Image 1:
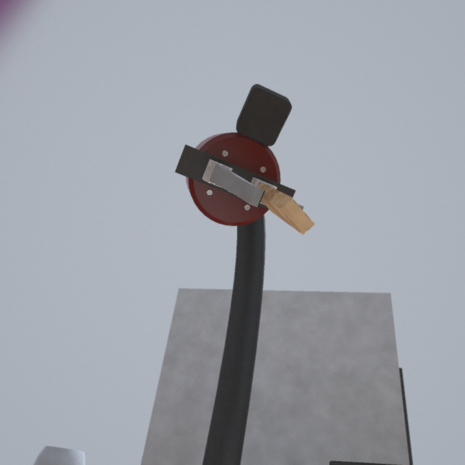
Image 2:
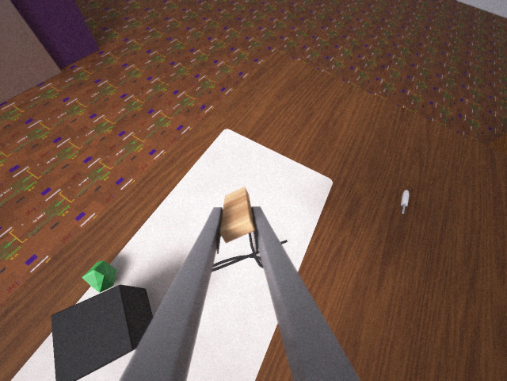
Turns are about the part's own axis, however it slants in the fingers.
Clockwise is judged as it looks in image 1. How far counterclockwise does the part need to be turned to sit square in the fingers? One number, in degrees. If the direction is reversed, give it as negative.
+25
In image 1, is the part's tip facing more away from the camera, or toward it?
toward
